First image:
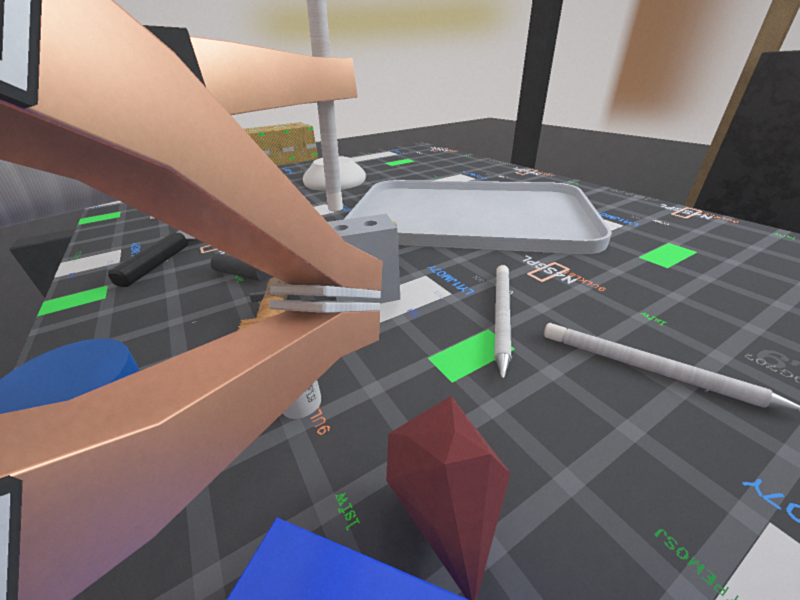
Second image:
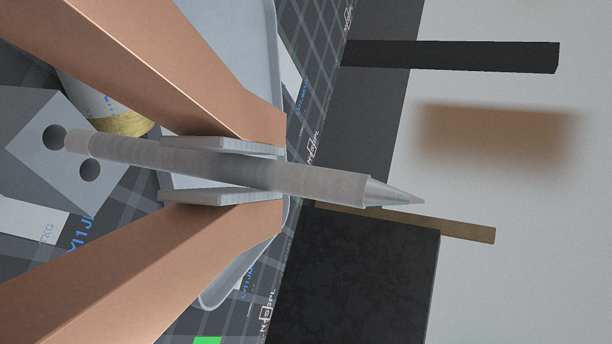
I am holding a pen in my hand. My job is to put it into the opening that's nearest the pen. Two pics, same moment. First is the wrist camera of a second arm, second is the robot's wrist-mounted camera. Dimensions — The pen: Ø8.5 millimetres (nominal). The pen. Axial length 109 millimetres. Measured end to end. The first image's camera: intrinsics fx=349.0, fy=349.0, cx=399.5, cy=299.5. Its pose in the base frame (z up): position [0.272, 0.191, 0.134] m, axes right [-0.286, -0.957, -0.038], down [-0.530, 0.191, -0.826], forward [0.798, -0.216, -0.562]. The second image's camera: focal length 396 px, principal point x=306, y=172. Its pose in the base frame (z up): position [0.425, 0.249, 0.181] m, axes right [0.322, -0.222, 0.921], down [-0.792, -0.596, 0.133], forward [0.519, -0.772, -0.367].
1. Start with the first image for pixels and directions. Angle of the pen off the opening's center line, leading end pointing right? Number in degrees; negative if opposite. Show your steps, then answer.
Leading end at x=335, y=209
50 mm back along its center line: x=326, y=113
If it were straight, that would be at x=321, y=114
The difference has a component of 5.2 px right
At about 2.0 px/mm, that's 5.2 / 2.0 = 2.6 mm
Its back end leans asin(2.6 / 50) = 3° that way, so its leading end points left
So: -3
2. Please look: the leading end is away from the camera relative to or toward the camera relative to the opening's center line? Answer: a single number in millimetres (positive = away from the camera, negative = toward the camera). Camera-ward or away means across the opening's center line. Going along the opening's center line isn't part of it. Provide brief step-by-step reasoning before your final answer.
The first image: leading end at x=335, y=209, opening at x=341, y=227
The second image: leading end at x=73, y=140, opening at x=55, y=137
Let g be the gap along the axis, d the offset away from the first image's camera, and s the offset to the right in the first image
s ≈ -1.8 mm
In the first image it looks 10.4 mm out along the axis: 0.93 g + 0.37 d = 10.4
In the second image it looks 0.2 mm across the axis (down is positive): -0.78 d + 0.63 s = 0.2
Solving: g = 11.9 mm, d = -1.7 mm
So: -1.7
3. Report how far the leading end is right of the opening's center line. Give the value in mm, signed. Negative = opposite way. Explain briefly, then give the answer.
Leading end at x=335, y=209, opening at x=341, y=227
Gap along the axis ≈ 11.9 mm
Pushed straight in, it lands at x=338, y=229
Its miss has a component of 2.9 px left
Scale that way ≈ 1.66 px/mm
Offset = 2.9 / 1.66 = 1.7 mm
So: -1.7
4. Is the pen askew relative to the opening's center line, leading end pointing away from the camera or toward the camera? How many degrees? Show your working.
If it were straight, the pen would be seen about 71° from end-on
It's seen about 72° from end-on
Its back end leans 72 - 71 = 1° away from the camera, so its leading end points toward the camera
So: Toward, 1°
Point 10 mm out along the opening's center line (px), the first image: x=338, y=211
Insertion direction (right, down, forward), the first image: [0.04, 0.83, 0.56]
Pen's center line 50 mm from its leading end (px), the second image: x=207, y=164
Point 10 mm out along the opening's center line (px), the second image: x=76, y=140
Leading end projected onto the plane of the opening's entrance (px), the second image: x=48, y=137
